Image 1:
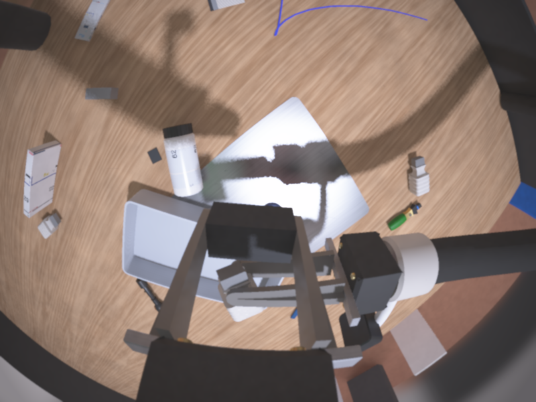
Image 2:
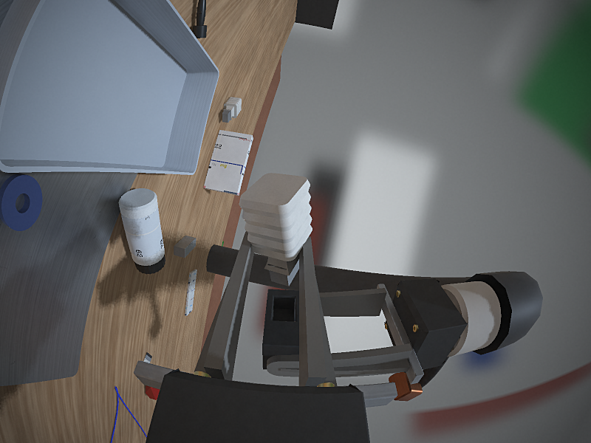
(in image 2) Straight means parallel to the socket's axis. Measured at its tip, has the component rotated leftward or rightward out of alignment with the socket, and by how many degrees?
Rightward, 8°
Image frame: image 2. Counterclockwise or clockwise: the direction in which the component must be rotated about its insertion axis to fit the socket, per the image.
counterclockwise
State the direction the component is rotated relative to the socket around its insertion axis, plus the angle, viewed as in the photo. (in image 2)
clockwise, 25°
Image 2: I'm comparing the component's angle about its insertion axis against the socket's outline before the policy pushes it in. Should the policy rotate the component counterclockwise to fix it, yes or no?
Yes.
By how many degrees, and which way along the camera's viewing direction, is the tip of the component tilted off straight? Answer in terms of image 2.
12° away from the camera
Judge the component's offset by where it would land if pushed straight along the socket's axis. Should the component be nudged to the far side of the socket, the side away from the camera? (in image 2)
No
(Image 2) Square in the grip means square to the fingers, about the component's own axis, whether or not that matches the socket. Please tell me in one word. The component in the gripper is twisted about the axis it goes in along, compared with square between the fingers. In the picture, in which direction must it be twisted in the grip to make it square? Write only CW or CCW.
CCW
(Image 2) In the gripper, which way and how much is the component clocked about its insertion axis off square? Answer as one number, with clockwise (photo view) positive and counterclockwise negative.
23°
